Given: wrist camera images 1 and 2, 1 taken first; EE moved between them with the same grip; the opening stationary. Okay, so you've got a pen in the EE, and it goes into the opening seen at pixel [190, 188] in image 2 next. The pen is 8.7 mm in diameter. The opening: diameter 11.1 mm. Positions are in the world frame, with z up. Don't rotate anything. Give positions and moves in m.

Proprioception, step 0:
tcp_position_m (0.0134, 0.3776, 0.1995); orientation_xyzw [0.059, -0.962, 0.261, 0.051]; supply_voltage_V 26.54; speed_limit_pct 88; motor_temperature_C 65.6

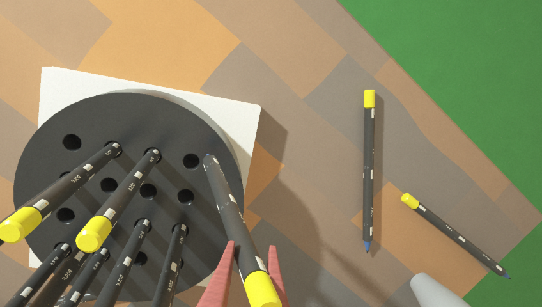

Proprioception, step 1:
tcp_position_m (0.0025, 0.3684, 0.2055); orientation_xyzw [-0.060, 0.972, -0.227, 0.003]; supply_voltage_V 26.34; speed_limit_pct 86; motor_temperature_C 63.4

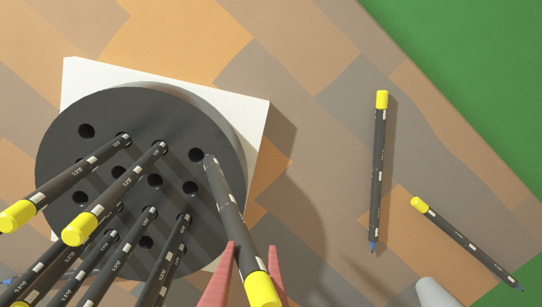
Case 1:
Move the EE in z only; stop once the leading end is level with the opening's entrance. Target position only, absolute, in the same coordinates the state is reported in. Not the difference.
(0.0025, 0.3684, 0.1825)
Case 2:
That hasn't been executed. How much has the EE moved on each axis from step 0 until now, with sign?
(-0.0109, -0.0092, 0.0060)
